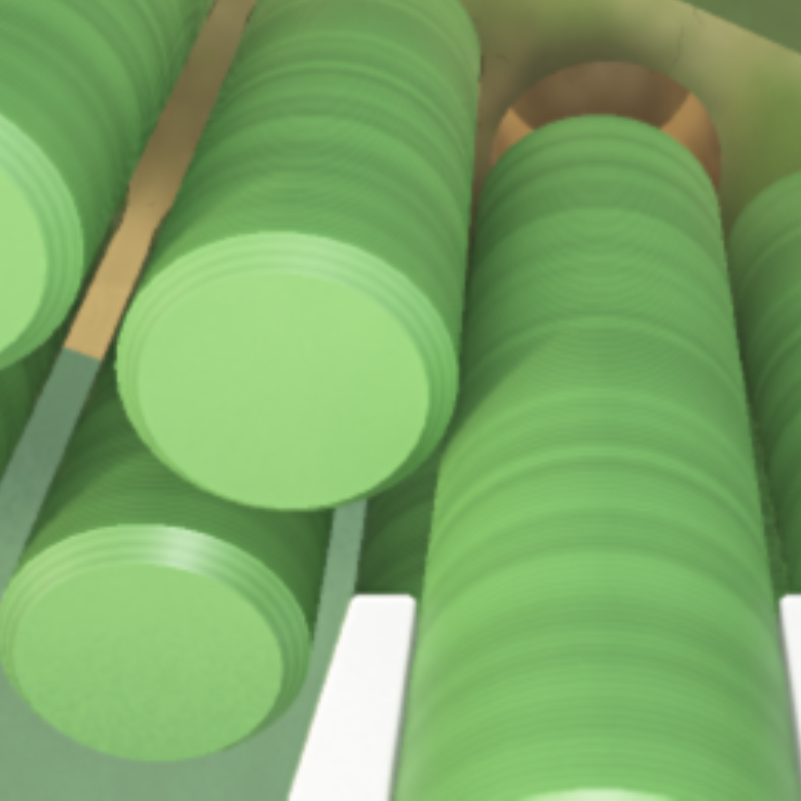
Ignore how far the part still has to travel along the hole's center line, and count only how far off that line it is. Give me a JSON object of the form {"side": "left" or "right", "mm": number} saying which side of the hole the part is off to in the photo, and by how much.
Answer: {"side": "left", "mm": 1.3}
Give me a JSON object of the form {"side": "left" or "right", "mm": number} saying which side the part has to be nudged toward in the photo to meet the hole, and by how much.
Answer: {"side": "right", "mm": 1.3}
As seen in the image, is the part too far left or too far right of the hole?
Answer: Too far left
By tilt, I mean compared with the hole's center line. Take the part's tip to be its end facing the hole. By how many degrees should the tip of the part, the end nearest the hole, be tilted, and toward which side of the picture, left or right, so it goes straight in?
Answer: 2° to the left
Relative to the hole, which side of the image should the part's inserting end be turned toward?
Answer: Left
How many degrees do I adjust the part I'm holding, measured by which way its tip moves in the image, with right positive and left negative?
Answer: -2°
